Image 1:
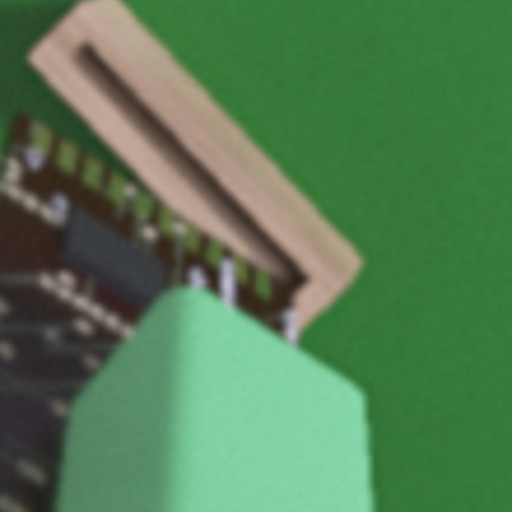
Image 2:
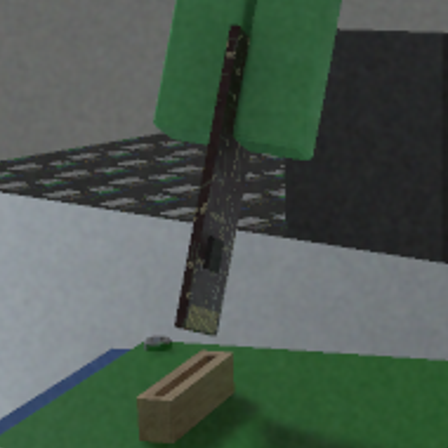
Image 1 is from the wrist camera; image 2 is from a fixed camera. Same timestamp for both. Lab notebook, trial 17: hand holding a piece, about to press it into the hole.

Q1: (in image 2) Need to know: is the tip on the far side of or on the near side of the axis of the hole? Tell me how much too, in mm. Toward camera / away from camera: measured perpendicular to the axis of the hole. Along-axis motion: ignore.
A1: 0 mm

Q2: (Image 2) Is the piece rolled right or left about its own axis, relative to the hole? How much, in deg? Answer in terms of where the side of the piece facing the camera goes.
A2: Right, 7 degrees

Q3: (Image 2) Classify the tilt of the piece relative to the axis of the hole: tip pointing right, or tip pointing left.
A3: Left

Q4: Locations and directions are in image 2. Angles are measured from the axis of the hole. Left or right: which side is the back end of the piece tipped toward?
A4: Right

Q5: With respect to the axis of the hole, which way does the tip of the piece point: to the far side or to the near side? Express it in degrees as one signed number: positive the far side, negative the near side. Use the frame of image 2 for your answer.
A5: -16

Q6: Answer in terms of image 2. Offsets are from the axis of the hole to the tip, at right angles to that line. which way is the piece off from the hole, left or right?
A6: right

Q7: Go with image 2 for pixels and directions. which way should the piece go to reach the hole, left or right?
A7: left

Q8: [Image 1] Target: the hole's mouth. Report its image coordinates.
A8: (190, 169)

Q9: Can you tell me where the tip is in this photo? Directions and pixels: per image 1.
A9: (154, 208)

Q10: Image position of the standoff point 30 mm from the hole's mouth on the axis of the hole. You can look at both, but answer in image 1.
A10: (86, 249)

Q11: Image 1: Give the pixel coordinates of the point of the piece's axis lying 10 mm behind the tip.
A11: (147, 283)

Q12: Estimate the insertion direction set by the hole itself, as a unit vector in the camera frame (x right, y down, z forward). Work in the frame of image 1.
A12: [0.15, -0.29, 0.95]

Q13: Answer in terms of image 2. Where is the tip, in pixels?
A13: (196, 332)

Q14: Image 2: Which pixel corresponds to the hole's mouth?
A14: (186, 374)

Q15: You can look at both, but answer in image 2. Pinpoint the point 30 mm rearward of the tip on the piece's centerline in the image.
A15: (230, 149)

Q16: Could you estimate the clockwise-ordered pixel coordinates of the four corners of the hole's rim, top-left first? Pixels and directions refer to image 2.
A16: (152, 395), (207, 354), (218, 355), (164, 396)

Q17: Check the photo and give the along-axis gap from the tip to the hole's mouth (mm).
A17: 7 mm

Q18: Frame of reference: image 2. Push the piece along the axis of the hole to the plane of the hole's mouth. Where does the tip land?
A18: (198, 374)

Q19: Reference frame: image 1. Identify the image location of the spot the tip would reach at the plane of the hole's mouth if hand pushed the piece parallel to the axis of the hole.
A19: (175, 191)

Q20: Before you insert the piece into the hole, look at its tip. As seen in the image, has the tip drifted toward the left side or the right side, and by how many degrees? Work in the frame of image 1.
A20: The left side, 9 degrees
